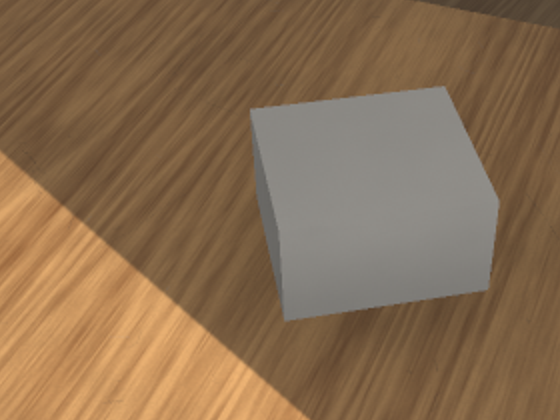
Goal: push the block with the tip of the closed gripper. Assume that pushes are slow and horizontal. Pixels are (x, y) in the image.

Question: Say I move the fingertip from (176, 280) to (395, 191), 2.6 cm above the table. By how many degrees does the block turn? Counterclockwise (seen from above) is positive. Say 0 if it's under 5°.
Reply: 35
